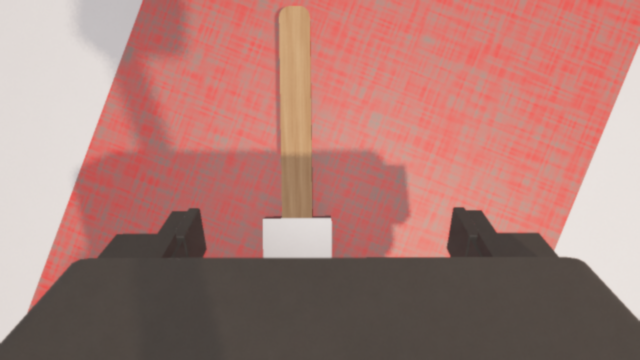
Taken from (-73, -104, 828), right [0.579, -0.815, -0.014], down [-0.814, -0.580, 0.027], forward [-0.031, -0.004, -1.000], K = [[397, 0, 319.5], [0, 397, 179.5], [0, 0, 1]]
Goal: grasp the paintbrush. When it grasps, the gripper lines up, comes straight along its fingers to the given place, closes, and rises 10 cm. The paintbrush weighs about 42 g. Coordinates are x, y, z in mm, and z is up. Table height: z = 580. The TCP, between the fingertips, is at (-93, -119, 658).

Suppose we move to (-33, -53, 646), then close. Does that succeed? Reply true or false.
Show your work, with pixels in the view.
Open fingertips: (171, 34) and (402, 31)
Their height above the table: 66 mm
Way in: clear.
Between the pads: nothing. They close 55 mm short of it.
Answer: false

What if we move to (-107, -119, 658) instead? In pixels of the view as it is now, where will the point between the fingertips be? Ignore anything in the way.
(308, 253)

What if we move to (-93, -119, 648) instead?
(325, 225)

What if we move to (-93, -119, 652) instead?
(325, 226)

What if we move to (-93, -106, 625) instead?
(305, 204)
